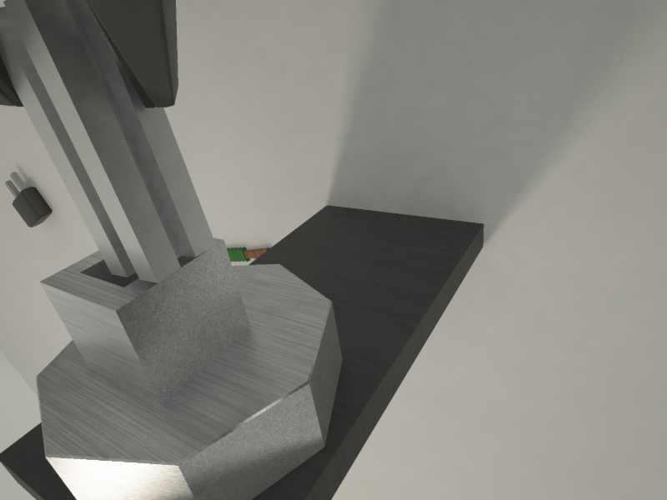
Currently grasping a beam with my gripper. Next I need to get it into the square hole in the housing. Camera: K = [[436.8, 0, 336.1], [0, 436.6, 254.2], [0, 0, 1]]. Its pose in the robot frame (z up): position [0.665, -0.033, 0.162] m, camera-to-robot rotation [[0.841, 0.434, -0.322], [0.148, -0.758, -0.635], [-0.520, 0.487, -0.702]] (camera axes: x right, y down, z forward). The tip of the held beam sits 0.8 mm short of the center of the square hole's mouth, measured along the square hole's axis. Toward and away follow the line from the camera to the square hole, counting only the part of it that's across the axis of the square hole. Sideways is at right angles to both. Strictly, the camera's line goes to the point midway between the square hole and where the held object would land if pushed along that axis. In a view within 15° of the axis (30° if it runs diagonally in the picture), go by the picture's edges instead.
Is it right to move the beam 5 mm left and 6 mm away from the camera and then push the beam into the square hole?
No. Swing the beam's tail end 2° right and 4° towards the camera, pivoting on its tip. Then make that move, and guide it straight in.
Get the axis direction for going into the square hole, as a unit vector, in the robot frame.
[0.33, -0.94, 0.00]
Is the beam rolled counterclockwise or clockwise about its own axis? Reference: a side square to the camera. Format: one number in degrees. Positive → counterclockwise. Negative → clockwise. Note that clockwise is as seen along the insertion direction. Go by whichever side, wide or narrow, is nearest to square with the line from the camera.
30
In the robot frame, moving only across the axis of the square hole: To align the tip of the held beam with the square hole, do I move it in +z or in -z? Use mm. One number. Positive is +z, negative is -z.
2
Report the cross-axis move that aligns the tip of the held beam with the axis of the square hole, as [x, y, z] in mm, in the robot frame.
[-7.6, -2.7, 1.9]
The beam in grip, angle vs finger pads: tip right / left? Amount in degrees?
13° right
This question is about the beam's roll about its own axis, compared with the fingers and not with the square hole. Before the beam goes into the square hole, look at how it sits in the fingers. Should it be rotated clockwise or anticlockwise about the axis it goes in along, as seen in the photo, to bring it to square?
It should be rotated anticlockwise.
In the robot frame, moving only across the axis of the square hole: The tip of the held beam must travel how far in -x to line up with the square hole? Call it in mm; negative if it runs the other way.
8
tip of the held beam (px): (164, 258)
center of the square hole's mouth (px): (134, 260)
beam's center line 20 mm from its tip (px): (122, 164)
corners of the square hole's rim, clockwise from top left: (79, 272), (142, 238), (187, 248), (124, 287)
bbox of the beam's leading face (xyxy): [111, 239, 215, 283]
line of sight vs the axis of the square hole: 67°
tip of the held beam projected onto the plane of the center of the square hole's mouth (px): (165, 262)
